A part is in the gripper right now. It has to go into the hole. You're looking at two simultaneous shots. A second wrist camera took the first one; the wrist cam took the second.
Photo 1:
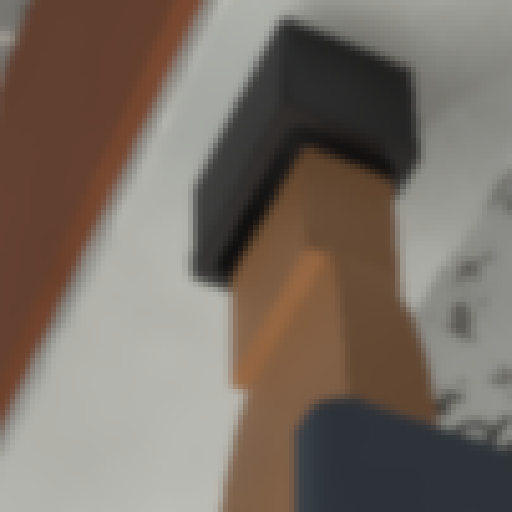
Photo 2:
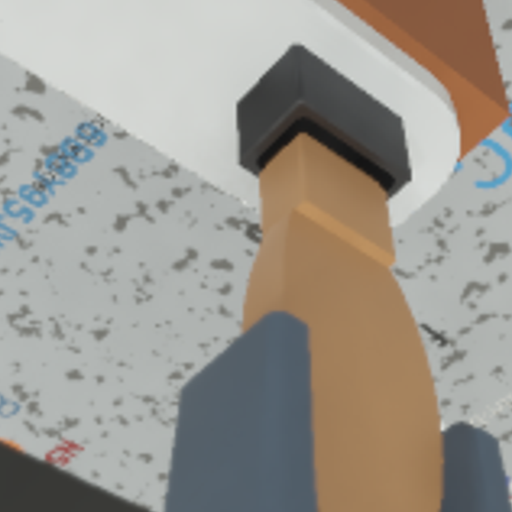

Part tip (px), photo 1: [310, 224]
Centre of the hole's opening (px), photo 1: [302, 219]
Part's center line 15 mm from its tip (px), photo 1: [314, 343]
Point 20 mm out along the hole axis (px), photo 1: [307, 382]
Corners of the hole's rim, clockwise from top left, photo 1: [292, 120], [401, 163], [313, 310], [209, 273]
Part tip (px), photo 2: [322, 176]
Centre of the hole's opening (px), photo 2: [326, 172]
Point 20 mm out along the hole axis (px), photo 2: [337, 281]
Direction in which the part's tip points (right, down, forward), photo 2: [-0.06, -0.79, 0.61]
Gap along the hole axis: 0 mm
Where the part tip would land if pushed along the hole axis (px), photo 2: [322, 175]
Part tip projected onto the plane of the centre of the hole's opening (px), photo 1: [310, 223]
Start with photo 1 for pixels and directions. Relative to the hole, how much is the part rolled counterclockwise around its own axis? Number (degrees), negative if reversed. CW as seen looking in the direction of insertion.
0
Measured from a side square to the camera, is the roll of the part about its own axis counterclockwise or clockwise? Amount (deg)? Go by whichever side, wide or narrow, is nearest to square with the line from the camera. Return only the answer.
Clockwise, 27°
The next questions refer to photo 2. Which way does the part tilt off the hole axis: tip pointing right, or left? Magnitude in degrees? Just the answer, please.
0°
